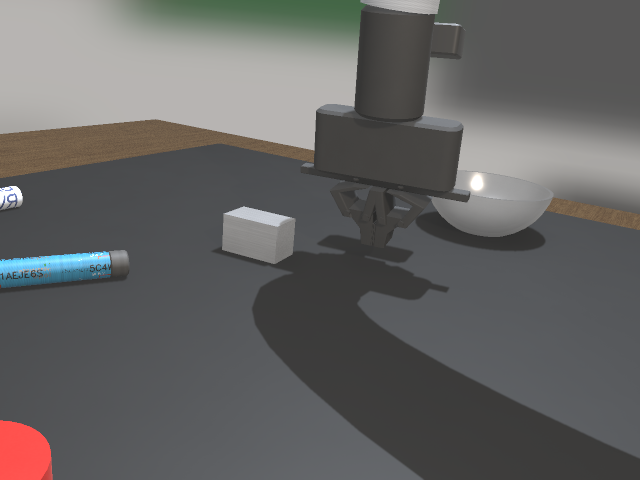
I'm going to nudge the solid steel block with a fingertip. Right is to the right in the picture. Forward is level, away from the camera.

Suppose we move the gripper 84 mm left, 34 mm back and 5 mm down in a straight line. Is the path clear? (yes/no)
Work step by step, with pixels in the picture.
Path of the gripper's tip: (376, 240) to (264, 251)
Height above the table: 18 mm to 14 mm
After 66 mm, a finger hits the solid steel block at (286, 222).
Answer: no
